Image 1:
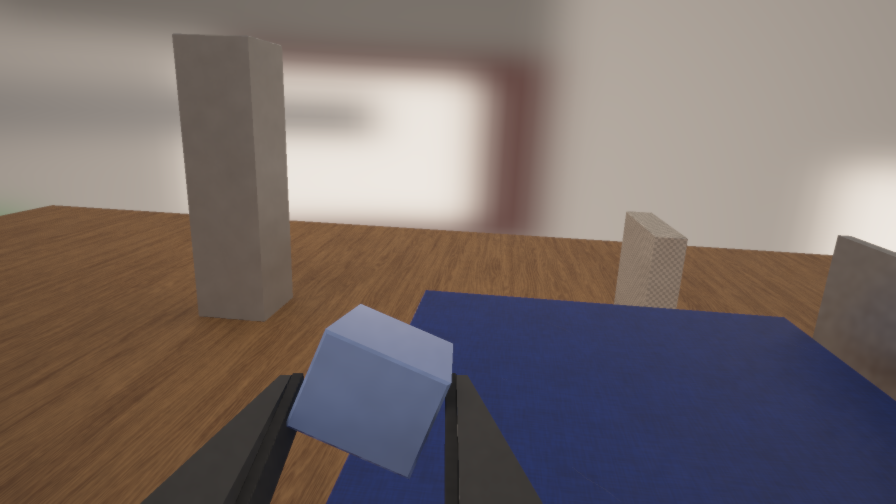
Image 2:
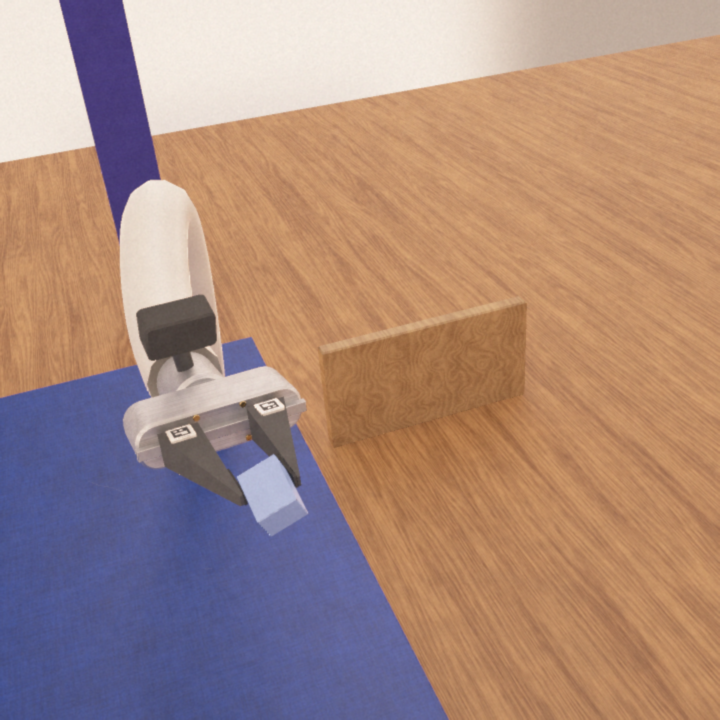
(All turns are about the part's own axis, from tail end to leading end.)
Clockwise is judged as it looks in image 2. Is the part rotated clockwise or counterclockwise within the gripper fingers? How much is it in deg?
counterclockwise, 23 degrees

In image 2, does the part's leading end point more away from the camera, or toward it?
toward

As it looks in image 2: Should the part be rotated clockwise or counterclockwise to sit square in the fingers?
clockwise

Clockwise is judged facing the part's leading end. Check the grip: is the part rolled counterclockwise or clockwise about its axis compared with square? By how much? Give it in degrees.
counterclockwise, 23 degrees
